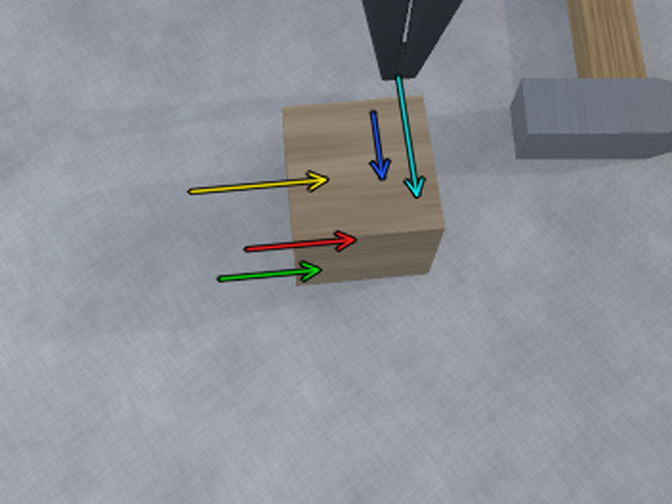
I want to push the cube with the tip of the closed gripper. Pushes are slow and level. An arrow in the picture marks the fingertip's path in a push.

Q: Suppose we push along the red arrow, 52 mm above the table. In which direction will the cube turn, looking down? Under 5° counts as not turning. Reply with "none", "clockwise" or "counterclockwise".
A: counterclockwise
